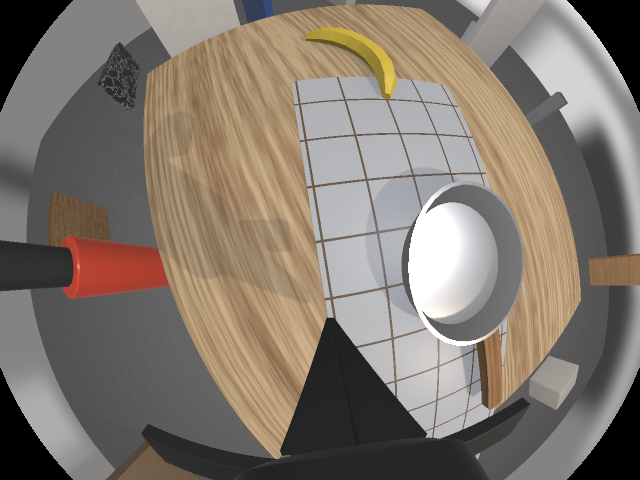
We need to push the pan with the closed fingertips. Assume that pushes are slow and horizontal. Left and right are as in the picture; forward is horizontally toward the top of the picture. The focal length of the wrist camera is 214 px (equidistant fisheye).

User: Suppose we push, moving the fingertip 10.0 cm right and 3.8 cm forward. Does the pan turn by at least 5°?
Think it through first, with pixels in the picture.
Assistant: The push goes from [330, 322] to [450, 266].
In the picture, it goes mostly right.
The center of mass is at [467, 272]. Projected to the push's height, it's at [474, 273].
The push's line passes above the center of mass.
Pushing right, above the center of mass, turns it clockwise.
Answer: Yes
